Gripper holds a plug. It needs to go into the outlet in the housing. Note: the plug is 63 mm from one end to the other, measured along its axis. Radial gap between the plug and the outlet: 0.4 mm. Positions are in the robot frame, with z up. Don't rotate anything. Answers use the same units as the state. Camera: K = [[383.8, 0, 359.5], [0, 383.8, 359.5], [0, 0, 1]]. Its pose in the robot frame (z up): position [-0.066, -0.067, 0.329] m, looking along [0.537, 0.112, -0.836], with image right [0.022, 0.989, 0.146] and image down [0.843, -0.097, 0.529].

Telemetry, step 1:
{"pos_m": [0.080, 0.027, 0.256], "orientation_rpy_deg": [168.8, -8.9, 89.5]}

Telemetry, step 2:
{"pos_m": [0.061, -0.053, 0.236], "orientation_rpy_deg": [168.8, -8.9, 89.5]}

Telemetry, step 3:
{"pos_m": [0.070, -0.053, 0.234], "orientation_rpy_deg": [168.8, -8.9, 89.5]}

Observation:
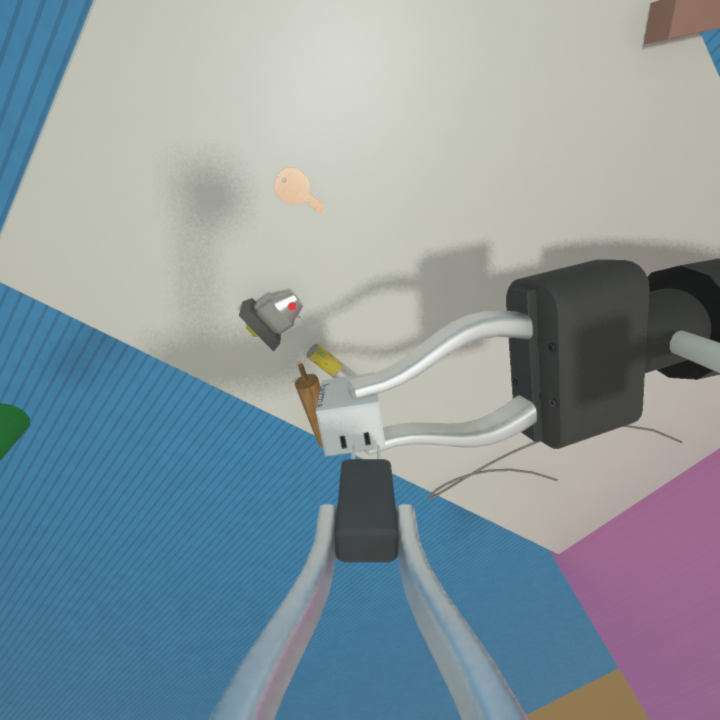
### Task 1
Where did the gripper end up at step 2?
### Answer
[0.061, -0.053, 0.236]
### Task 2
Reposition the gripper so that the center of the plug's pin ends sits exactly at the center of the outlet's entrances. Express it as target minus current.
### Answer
[-0.002, -0.005, -0.006]
